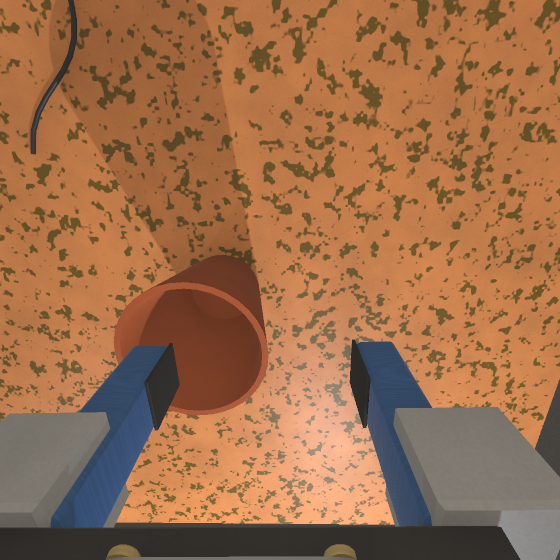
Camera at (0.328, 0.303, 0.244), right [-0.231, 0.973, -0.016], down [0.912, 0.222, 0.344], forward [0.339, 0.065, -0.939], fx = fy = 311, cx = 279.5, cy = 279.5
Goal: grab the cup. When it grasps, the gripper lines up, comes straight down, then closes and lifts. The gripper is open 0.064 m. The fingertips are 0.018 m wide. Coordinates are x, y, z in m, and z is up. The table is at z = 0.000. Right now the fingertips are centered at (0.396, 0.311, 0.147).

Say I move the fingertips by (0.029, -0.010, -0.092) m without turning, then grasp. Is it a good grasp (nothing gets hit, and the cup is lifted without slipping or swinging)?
Yes.

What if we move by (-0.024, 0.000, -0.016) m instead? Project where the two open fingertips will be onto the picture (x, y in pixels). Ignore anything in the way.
(197, 289) and (361, 286)

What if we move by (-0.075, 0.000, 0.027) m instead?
(176, 146) and (490, 135)
